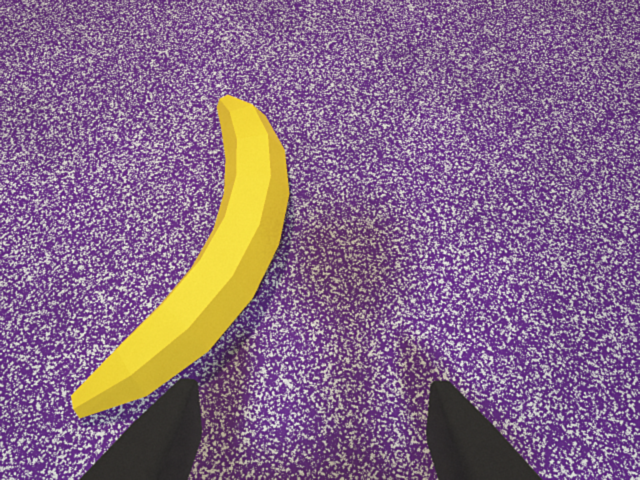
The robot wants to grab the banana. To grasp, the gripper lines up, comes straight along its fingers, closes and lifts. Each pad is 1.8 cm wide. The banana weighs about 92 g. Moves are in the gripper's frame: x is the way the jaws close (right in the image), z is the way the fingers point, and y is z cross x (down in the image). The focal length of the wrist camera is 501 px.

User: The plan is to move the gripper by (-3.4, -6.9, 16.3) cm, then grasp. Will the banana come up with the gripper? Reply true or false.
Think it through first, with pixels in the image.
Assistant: Open fingertips: (196, 79) and (304, 80)
Their height above the table: 3.9 cm
Way in: clear.
Between the pads: nothing. They close 1.0 cm to the side of it.
Answer: false

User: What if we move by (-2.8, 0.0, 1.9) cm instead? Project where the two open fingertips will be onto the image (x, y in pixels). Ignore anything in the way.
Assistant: (113, 360) and (310, 361)

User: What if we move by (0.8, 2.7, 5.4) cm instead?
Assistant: (263, 372) and (414, 373)

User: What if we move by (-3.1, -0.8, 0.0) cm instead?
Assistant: (61, 378) and (295, 380)

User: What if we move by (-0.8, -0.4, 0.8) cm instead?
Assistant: (174, 372) and (390, 374)

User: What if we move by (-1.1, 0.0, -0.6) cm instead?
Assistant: (144, 422) and (383, 424)

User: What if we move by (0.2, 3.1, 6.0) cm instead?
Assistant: (249, 370) and (395, 371)

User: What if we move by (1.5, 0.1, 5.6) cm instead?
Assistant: (282, 304) and (439, 305)
